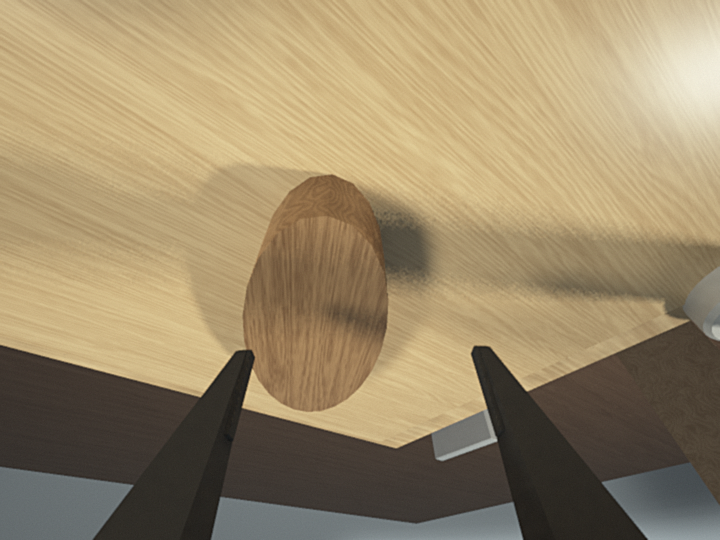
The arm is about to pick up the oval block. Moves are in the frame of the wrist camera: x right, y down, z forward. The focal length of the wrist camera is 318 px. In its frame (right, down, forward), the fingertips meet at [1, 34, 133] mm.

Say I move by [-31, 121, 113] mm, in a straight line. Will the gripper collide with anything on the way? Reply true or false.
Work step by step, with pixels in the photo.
Path of the gripper's tip: [362, 351] to [321, 470]
Height above the table: 74 mm to 74 mm
Nothing is in the way.
Answer: false

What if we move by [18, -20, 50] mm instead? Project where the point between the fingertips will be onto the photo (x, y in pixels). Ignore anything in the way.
[394, 293]

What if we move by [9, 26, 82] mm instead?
[374, 357]

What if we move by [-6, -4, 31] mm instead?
[350, 328]

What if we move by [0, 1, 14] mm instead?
[362, 345]
